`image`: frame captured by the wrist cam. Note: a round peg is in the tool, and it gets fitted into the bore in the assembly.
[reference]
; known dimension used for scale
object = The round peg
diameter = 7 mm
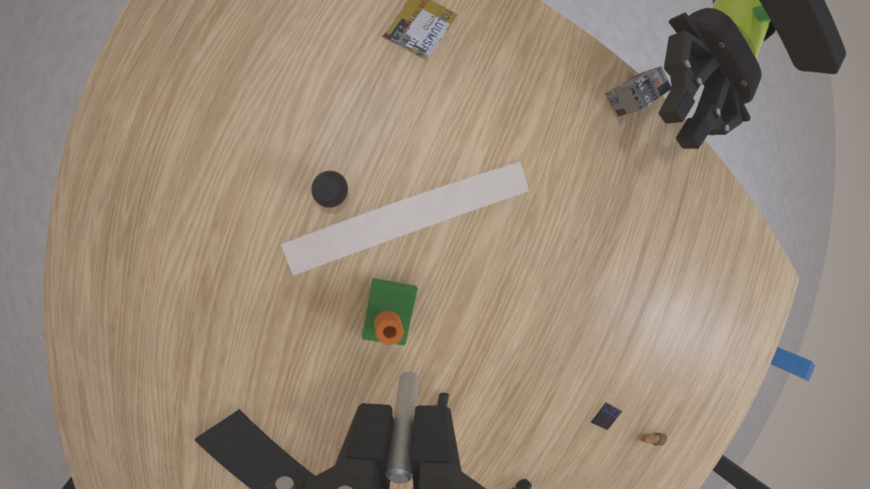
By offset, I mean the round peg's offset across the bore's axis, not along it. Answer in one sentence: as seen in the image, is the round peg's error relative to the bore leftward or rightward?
Its error is rightward.

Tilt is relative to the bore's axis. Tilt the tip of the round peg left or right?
Left

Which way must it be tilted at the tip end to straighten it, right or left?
left

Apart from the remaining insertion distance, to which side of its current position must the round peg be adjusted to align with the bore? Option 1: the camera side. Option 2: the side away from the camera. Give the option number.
2

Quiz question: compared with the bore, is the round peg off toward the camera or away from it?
Toward it

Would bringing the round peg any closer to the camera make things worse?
Yes

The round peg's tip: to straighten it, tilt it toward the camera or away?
Away, by 5°.
